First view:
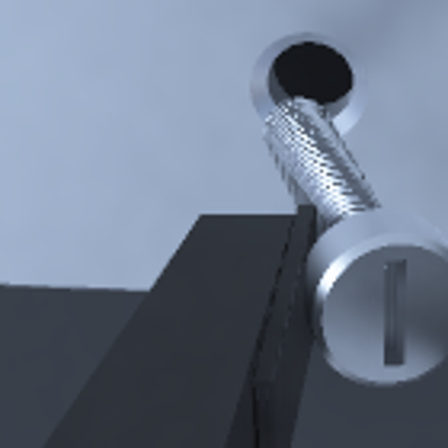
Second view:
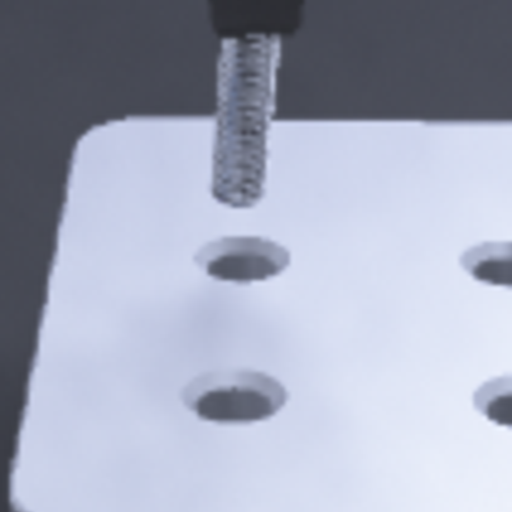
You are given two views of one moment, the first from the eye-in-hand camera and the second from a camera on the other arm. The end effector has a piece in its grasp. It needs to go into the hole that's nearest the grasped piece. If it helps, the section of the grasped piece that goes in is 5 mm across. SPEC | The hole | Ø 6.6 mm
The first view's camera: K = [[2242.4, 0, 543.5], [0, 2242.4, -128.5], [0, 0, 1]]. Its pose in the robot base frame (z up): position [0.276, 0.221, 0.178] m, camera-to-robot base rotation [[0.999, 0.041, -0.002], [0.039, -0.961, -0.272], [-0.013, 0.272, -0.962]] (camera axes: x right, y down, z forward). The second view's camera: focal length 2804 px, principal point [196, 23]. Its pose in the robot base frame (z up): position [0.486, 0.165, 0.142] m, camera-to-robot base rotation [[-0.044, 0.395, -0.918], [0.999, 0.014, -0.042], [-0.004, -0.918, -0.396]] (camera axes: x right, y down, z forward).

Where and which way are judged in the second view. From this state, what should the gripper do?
Tilt the piece's rear end 4° left and 16° to the far side, pivoting on its leading end. Then guide it straight in.
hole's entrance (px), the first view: [309, 88]
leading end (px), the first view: [296, 129]
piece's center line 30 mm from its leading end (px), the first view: [380, 286]
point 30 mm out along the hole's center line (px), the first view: [253, 264]
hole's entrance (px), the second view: [242, 258]
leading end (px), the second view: [237, 191]
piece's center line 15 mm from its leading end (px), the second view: [248, 66]
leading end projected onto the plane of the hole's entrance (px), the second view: [237, 257]
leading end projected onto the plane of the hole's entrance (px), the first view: [307, 94]
